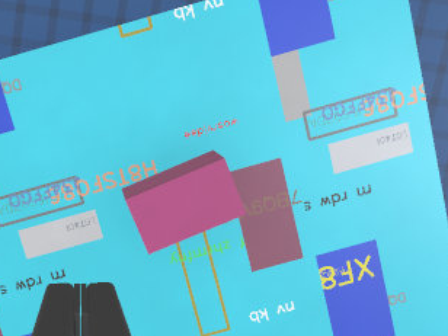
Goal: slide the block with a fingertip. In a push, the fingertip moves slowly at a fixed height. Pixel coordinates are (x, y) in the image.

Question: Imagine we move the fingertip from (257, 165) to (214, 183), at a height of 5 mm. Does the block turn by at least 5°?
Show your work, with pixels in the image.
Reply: In the image, it goes mostly left.
The center of mass is at (181, 200).
The push's line passes through the center of mass.
Pushing left, through the center of mass, slides it with almost no turn.
Answer: No.
